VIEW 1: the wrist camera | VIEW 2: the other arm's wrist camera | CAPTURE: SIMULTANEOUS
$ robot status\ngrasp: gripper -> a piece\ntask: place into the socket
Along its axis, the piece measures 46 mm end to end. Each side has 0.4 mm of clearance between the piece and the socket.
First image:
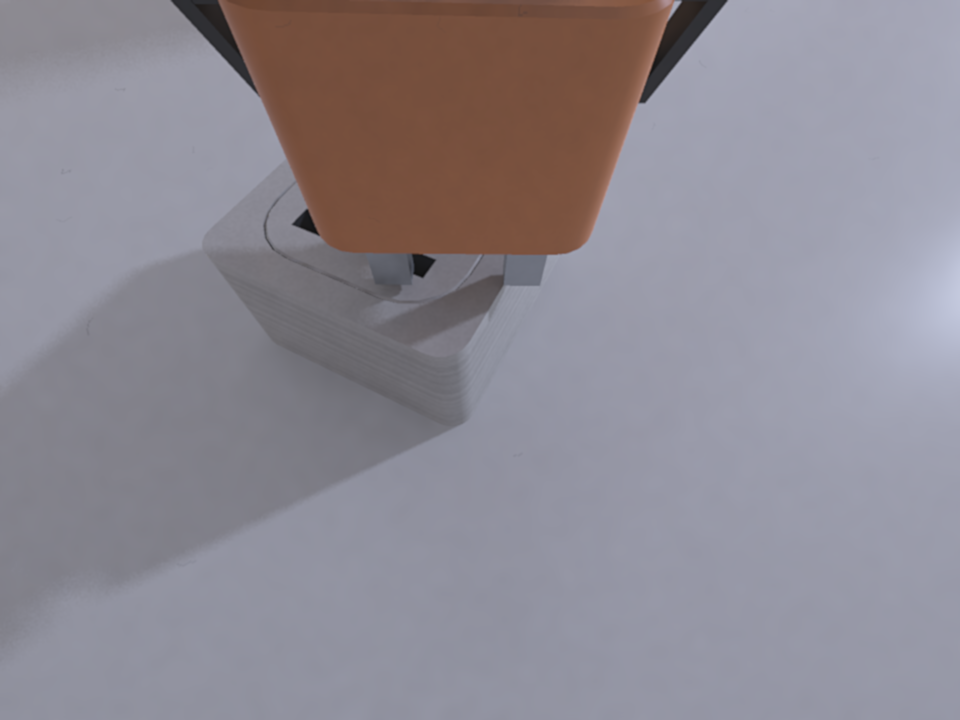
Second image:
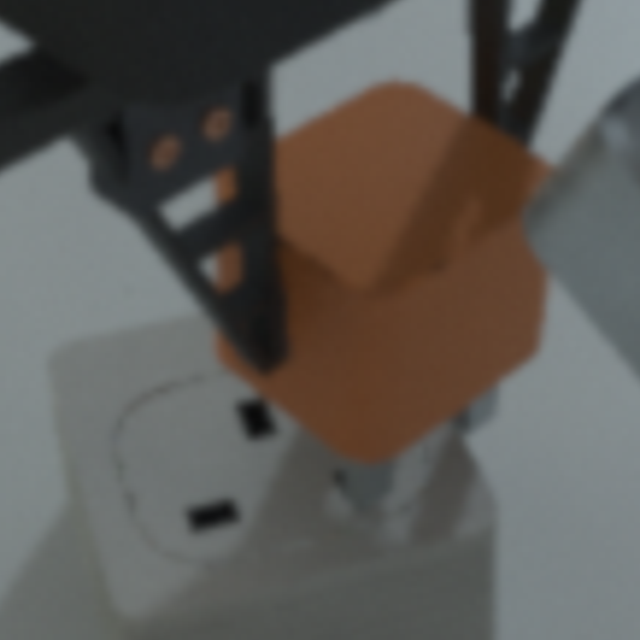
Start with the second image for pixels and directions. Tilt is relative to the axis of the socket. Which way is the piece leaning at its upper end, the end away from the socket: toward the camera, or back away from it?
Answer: Toward the camera

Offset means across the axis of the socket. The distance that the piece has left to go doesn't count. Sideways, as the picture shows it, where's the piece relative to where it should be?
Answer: Too far right

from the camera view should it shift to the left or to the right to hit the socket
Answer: to the left

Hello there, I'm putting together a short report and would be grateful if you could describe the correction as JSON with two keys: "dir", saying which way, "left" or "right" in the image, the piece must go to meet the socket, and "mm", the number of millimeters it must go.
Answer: {"dir": "left", "mm": 15.7}

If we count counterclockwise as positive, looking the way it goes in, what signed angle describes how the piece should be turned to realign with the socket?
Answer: -27°

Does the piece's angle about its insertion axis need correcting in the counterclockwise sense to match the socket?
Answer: No.

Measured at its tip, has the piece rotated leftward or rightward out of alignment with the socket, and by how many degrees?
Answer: Leftward, 4°

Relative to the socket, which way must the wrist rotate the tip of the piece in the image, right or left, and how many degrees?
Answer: Right, 4 degrees

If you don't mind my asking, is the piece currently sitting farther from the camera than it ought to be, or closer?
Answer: farther
